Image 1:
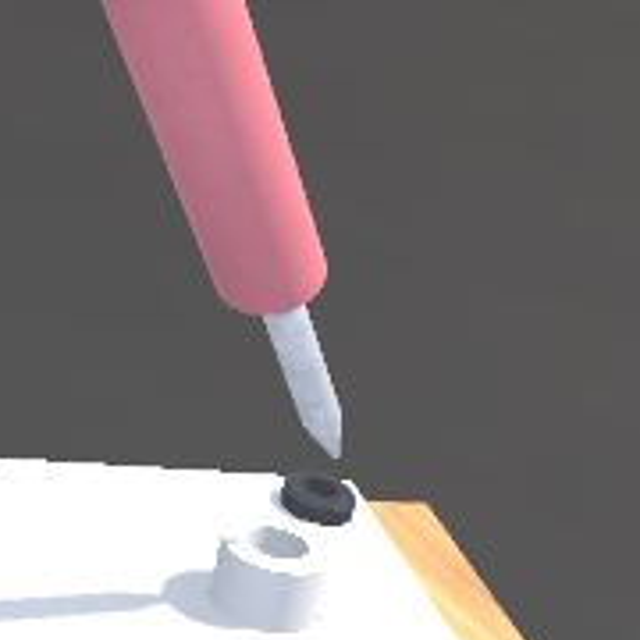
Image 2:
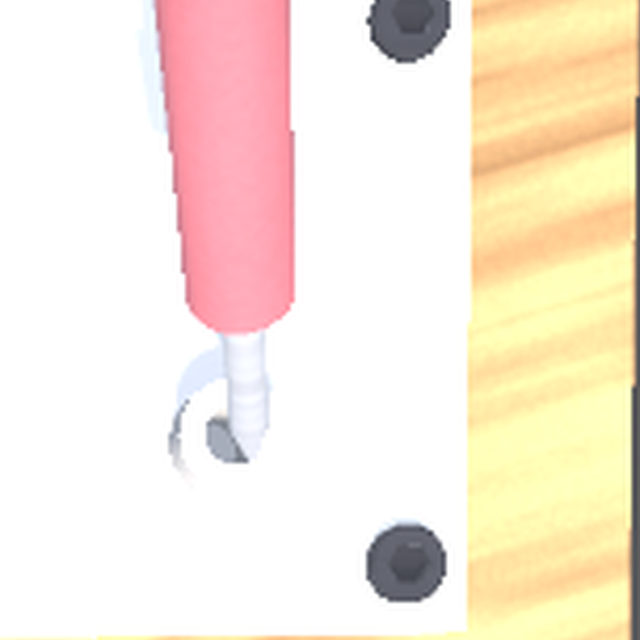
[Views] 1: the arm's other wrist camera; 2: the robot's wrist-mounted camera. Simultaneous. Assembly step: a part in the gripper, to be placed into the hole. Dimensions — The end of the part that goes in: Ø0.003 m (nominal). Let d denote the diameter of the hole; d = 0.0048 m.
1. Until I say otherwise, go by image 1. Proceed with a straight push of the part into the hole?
No. Swing the part's rear end 21 degrees to the right and 26 degrees further from the camera, pivoting on its tip. Shift the part 2.8 mm to the left and 1.1 mm nearer to the camera. Then guide it straight in.
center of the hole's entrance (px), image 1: [278, 542]
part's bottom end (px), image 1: [335, 456]
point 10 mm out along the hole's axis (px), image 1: [302, 431]
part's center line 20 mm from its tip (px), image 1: [266, 260]
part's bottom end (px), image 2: [252, 461]
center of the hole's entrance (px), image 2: [234, 434]
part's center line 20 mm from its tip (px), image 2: [240, 277]
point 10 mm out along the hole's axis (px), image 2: [260, 417]
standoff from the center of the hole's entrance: 8.2 mm
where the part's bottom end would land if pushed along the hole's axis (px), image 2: [231, 472]
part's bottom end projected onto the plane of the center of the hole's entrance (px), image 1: [314, 545]
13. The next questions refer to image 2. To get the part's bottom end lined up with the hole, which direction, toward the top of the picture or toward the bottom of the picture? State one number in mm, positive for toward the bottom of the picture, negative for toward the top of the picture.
-3.0
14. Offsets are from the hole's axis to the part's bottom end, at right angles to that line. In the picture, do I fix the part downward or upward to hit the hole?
Fix it upward in the picture.
